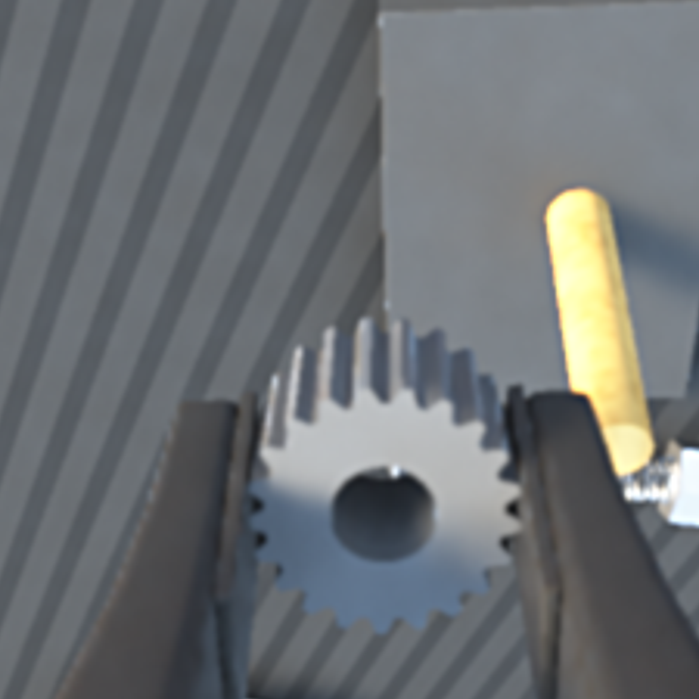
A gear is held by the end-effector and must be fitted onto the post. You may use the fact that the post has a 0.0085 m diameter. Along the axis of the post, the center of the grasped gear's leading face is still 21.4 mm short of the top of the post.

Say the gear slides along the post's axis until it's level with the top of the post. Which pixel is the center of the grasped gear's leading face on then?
x=380, y=300

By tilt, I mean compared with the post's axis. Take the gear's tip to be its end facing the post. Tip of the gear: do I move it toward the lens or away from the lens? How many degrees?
Toward the lens, 20°

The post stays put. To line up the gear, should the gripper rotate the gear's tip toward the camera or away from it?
Rotate the tip 20° toward the camera.

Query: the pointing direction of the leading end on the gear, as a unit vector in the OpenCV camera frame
[0.04, -0.47, 0.88]

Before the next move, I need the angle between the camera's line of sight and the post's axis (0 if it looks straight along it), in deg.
46°

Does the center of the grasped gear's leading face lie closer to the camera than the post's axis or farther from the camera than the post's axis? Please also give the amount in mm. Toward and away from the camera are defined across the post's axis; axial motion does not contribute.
Closer, 28 mm

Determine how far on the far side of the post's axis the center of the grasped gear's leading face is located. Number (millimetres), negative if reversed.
-28

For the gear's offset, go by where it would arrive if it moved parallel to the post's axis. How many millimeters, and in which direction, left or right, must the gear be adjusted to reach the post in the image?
26 mm, right

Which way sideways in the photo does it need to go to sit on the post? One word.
right

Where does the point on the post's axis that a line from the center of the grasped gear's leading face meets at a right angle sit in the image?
x=640, y=583

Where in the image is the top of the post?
x=618, y=450

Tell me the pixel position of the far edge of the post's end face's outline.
x=618, y=474

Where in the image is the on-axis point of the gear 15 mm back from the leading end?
x=383, y=499

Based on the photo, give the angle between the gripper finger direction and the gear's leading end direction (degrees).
5°

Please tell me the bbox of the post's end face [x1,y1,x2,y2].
[583, 425, 653, 474]

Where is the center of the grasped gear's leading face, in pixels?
x=383, y=434
